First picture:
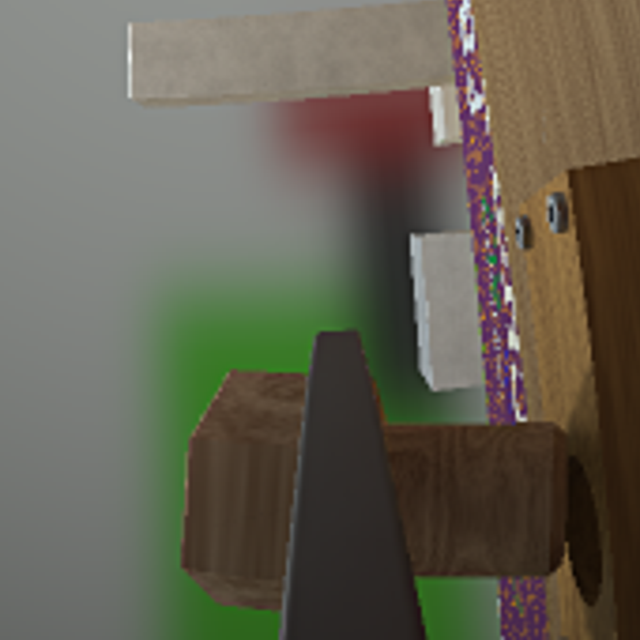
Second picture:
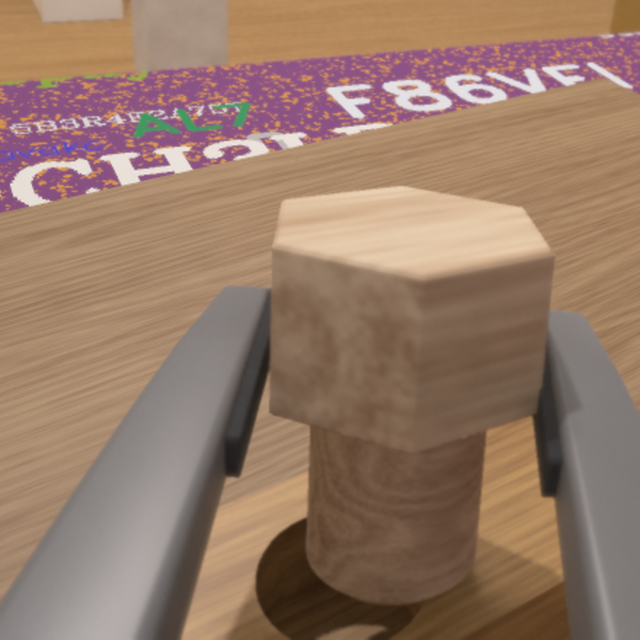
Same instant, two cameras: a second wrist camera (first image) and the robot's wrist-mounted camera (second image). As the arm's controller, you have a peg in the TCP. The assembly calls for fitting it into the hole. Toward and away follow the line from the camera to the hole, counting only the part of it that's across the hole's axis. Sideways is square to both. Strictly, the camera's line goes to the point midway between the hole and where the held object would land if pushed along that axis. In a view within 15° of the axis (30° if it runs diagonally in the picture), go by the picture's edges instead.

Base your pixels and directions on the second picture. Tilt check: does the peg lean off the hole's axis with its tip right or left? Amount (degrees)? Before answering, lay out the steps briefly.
Tip at [391, 557]
50 mm back along its center line: [410, 233]
If it were straight, that would be at [418, 271]
The difference has a component of 9.3 px left
At about 7.84 px/mm, that's 9.3 / 7.84 = 1.2 mm
Its back end leans asin(1.2 / 50) = 1° that way, so its tip points right
So: right, 1°
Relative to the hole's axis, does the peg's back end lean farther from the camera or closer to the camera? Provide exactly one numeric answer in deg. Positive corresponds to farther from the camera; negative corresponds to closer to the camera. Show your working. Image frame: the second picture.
If it were straight, the peg would be seen about 41° from end-on
It's seen about 54° from end-on
Its back end leans 54 - 41 = 13° farther from the camera, so its tip points closer to the camera
So: 13
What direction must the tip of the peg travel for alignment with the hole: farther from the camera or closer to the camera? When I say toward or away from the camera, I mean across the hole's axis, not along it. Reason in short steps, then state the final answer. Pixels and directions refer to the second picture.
The second picture: tip at [391, 557], hole at [343, 575]
The first picture: tip at [564, 498], hole at [580, 531]
Let g be the gap along the axis, d the offset away from the second picture's camera, and s the offset to the right in the second picture
s ≈ 6.8 mm
In the second picture it looks 2.5 mm out along the axis: 0.64 g + 0.76 d - 0.03 s = 2.5
In the first picture it looks 1.6 mm out along the axis: 0.98 g + 0.14 d - 0.15 s = 1.6
Solving: g = 2.5 mm, d = 1.5 mm
So: closer
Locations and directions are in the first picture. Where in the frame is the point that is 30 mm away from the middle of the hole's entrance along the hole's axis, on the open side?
[376, 559]
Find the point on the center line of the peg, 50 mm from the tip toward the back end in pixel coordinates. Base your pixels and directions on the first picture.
[230, 489]
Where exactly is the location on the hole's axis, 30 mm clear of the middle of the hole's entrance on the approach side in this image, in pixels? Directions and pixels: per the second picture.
[353, 417]
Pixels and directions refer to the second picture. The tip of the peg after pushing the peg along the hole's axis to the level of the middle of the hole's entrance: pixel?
[390, 569]
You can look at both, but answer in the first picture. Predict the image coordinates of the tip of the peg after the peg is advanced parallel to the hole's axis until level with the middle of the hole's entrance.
[581, 495]
